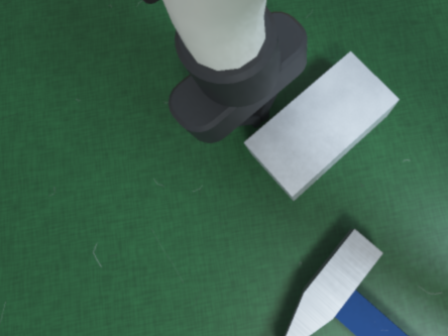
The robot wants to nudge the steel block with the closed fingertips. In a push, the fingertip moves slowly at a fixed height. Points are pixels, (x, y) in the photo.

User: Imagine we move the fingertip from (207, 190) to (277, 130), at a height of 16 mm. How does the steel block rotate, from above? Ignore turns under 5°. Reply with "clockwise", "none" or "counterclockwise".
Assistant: clockwise
